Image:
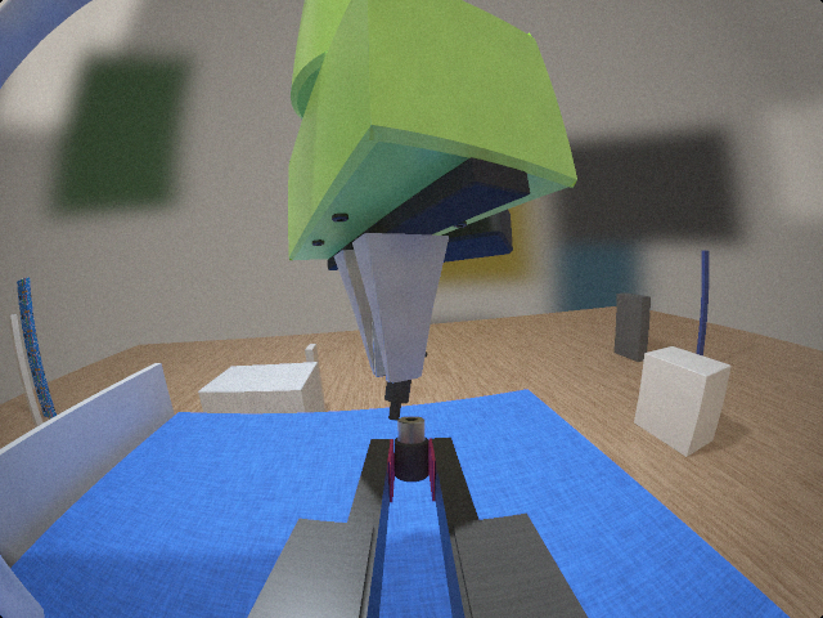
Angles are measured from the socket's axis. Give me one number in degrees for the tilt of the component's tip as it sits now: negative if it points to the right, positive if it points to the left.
+8°
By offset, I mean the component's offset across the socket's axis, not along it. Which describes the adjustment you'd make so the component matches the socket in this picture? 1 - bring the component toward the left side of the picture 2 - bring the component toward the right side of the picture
2
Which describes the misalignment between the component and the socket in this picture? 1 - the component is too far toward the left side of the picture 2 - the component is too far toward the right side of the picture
1
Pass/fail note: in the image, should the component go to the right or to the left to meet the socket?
To the right
